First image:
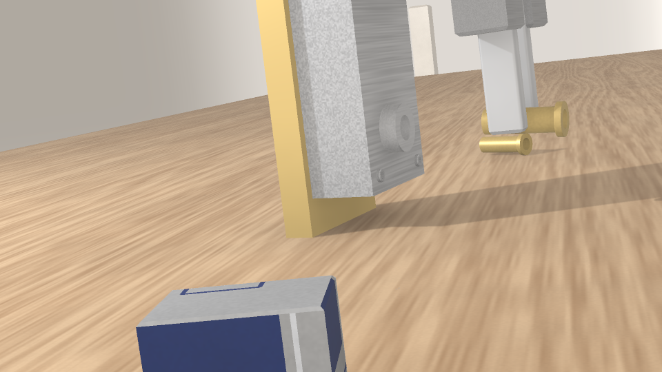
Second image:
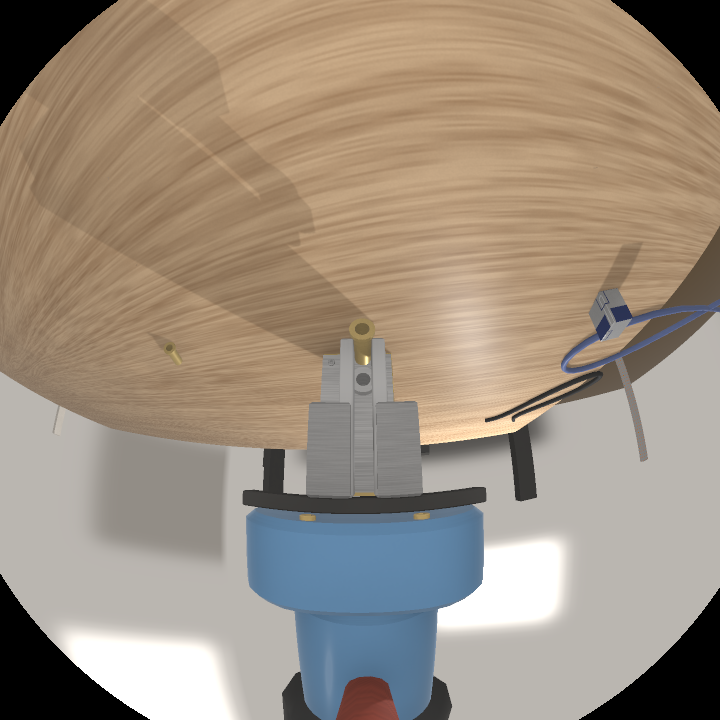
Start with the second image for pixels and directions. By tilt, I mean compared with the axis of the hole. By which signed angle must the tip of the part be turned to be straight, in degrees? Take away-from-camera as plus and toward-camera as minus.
+2°
